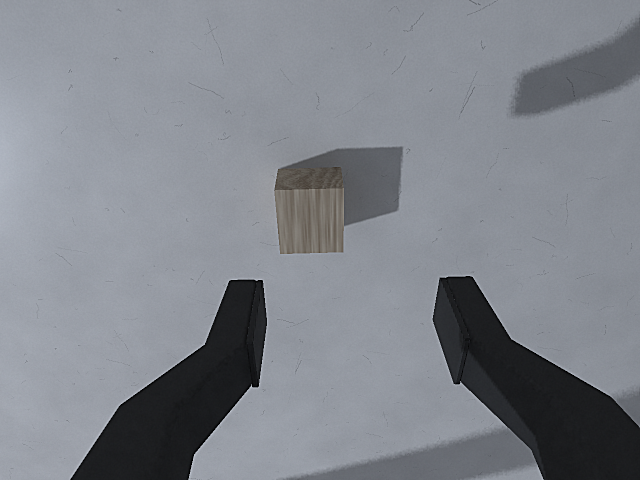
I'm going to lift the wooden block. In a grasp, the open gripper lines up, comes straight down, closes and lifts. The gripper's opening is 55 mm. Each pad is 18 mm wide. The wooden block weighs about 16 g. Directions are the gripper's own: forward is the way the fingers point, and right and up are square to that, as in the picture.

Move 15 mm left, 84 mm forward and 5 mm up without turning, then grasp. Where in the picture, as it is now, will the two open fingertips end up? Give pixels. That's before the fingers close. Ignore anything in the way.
[249, 178] and [364, 177]

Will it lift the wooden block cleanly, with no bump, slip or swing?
Yes.
